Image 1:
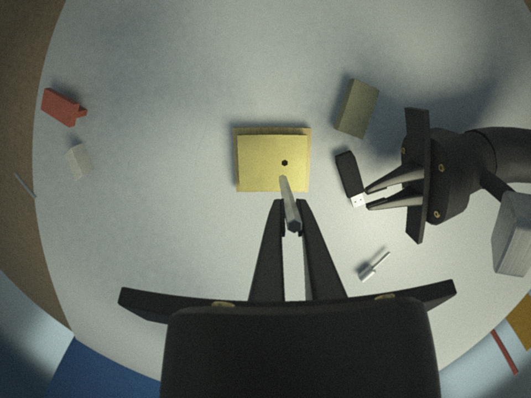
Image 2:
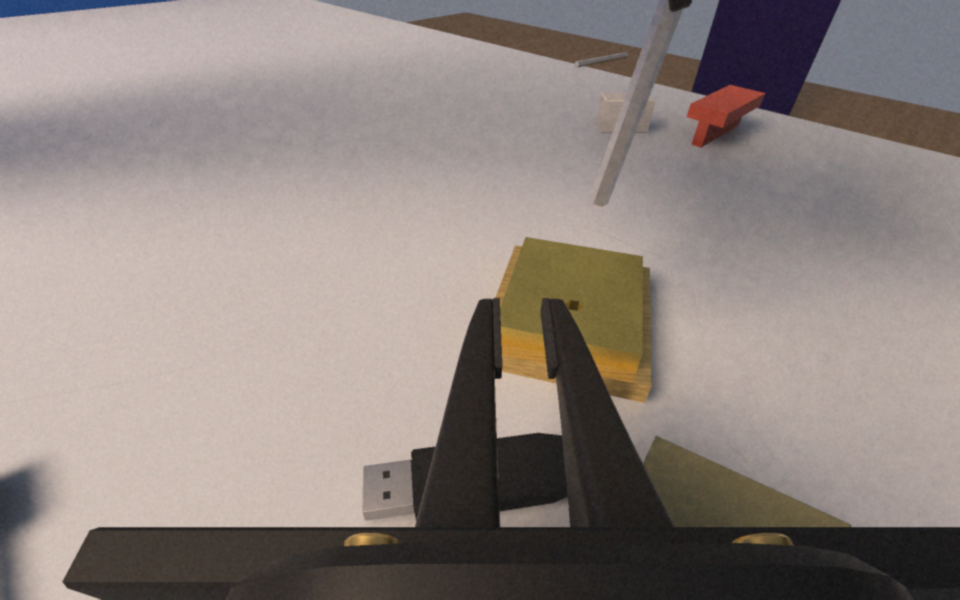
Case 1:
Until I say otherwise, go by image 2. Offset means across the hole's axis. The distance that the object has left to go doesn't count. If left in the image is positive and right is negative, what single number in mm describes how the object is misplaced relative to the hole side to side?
-0.7 mm
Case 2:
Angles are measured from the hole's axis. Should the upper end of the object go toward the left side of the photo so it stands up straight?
Yes
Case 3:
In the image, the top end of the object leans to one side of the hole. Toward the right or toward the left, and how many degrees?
Toward the right, 8°
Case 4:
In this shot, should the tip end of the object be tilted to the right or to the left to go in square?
It should be tilted to the right.
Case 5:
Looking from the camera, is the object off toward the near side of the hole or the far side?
Far side
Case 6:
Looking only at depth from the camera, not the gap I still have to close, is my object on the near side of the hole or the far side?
It's on the far side.
